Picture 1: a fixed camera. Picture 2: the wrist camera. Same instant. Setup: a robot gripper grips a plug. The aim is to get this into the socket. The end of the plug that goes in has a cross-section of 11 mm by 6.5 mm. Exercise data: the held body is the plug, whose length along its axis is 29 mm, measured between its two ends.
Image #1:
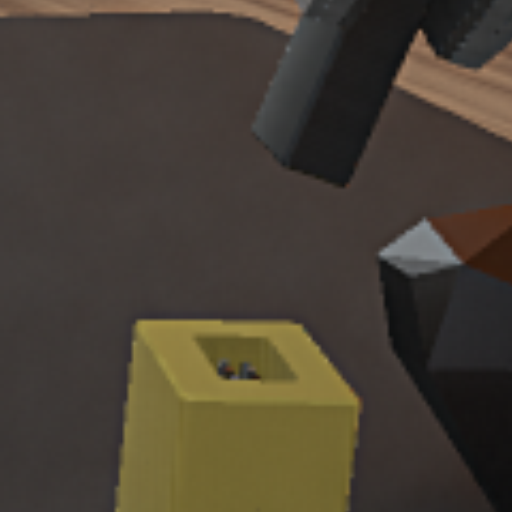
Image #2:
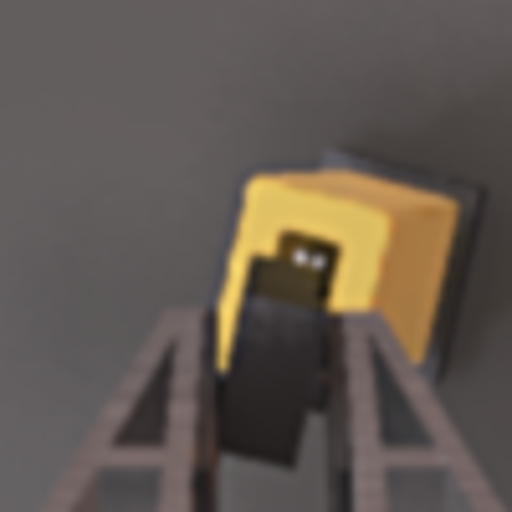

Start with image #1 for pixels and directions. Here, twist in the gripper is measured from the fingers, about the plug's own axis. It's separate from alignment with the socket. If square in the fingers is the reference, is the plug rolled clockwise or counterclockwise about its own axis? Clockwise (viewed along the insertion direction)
clockwise
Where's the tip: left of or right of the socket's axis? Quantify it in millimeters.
2.6 mm right
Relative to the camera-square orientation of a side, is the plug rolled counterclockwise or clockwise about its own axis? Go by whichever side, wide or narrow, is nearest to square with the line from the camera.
counterclockwise
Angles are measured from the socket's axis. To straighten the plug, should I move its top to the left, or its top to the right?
Top to the left
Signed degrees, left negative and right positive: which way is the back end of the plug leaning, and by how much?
+17°
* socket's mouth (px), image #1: [244, 357]
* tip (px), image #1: [297, 160]
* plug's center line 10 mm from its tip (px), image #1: [343, 55]
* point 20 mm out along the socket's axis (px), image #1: [269, 143]
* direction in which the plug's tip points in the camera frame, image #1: [-0.35, 0.90, 0.25]
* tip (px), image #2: [270, 315]
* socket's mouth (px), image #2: [299, 289]
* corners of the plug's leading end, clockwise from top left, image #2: [250, 250], [316, 266], [290, 380], [224, 364]
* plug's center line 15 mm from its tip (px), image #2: [270, 346]
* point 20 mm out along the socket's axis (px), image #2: [241, 305]
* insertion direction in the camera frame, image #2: [0.28, 0.14, 0.95]
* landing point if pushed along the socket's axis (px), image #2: [321, 299]
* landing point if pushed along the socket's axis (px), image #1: [274, 359]
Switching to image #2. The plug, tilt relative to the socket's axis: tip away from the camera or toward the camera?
away
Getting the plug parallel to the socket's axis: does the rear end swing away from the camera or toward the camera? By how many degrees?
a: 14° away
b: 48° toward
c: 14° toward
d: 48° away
a
